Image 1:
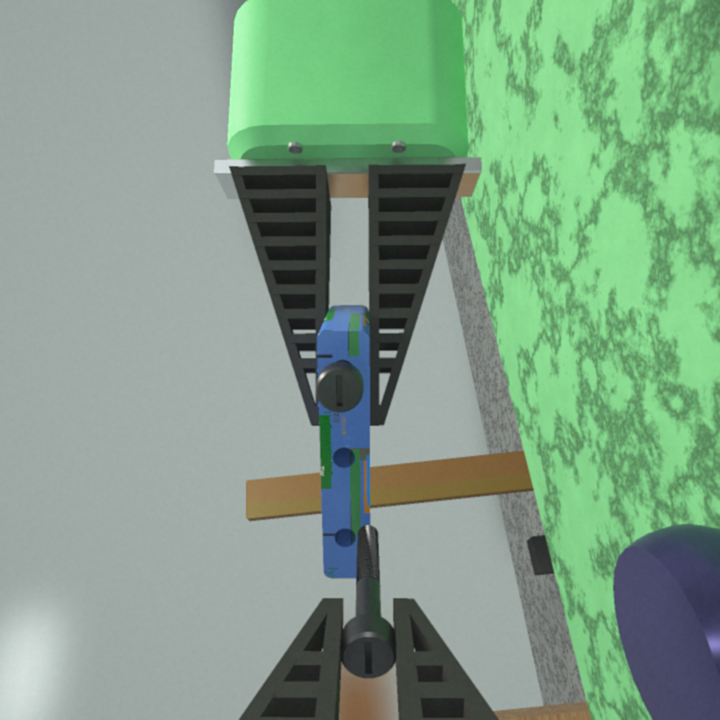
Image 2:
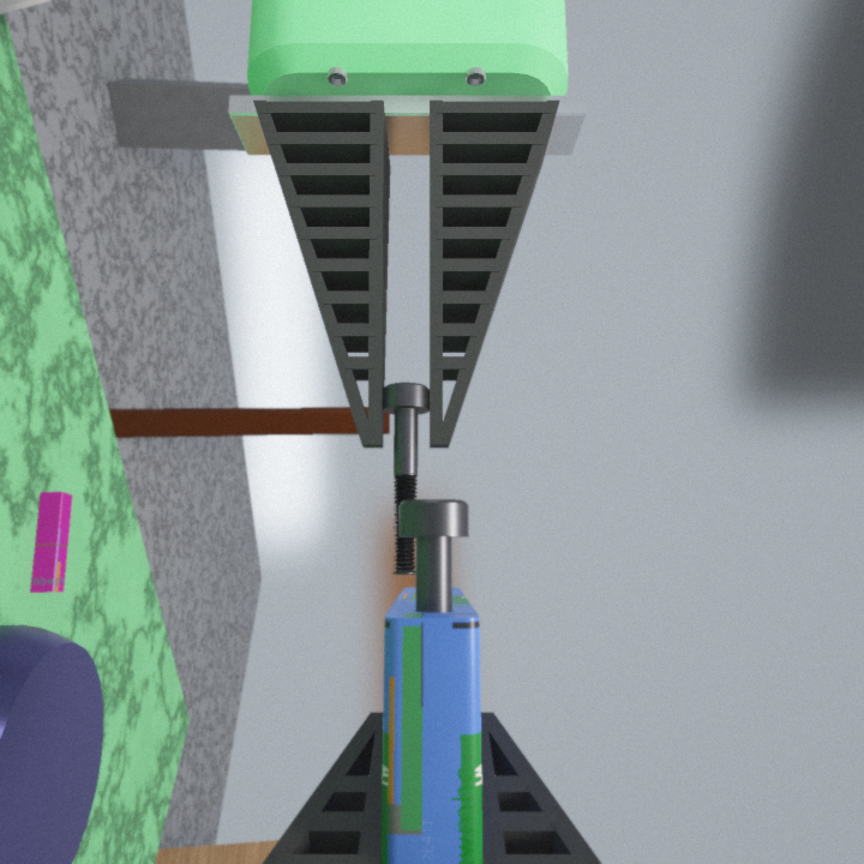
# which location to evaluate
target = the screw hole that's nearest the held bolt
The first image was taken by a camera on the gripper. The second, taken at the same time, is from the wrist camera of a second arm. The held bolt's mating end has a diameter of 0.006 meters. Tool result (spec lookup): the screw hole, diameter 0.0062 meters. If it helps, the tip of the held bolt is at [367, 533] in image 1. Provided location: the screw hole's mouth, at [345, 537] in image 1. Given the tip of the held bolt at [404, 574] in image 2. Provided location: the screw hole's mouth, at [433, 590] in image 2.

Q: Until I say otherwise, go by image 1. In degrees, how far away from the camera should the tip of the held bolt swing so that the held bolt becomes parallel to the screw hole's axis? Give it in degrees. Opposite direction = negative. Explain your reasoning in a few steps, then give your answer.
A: If it were straight, the held bolt would be seen about 32° from end-on
It's seen about 32° from end-on
Its back end leans 32 - 32 = 0°
Answer: 0
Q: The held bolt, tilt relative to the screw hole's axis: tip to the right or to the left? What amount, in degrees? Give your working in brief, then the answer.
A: Tip at [367, 533]
30 mm back along its center line: [368, 607]
If it were straight, that would be at [368, 607]
The difference has a component of 0.0 px to the right
At about 4.38 px/mm, that's 0.0 / 4.38 = 0.0 mm
Its back end leans asin(0.0 / 30) = 0° that way
Answer: 0°
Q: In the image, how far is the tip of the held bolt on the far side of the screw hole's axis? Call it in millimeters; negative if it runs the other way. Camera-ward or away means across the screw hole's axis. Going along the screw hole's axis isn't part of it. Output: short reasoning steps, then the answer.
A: Image 1: tip at [367, 533], screw hole at [345, 537]
Image 2: tip at [404, 574], screw hole at [433, 590]
Let g be the gap along the axis, d the offset away from image 1's camera, and s the offset to the right in image 1
s ≈ 6.4 mm
In image 1 it looks -1.5 mm out along the axis: 0.54 g + 0.84 d - 0.03 s = -1.5
In image 2 it looks 3.8 mm out along the axis: 1.0 g + 0.06 d = 3.8
Solving: g = 4.0 mm, d = -4.2 mm
Answer: -4.2
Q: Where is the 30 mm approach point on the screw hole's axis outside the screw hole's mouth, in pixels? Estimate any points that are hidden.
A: [340, 609]
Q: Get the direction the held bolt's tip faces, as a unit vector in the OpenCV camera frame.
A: [0.01, -0.25, 0.97]
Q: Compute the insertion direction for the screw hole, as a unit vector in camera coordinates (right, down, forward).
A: [0.01, -0.25, 0.97]
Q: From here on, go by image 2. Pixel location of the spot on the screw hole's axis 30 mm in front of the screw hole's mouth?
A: [433, 465]
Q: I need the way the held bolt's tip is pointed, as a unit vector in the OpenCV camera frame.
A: [0.00, 0.98, -0.18]
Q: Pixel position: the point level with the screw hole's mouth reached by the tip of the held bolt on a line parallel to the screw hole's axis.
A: [404, 591]
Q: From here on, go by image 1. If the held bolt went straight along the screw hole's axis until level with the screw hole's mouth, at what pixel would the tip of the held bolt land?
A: [367, 525]
